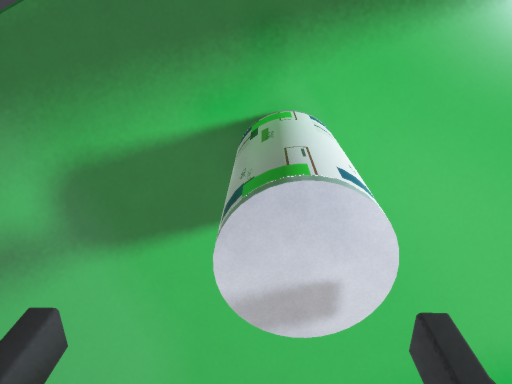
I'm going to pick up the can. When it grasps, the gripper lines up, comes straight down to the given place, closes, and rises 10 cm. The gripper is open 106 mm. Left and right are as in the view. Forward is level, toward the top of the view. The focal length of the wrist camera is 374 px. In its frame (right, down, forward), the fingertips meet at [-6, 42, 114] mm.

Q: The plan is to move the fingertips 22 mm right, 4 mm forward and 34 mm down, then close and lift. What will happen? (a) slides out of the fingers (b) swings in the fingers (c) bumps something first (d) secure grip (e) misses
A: d
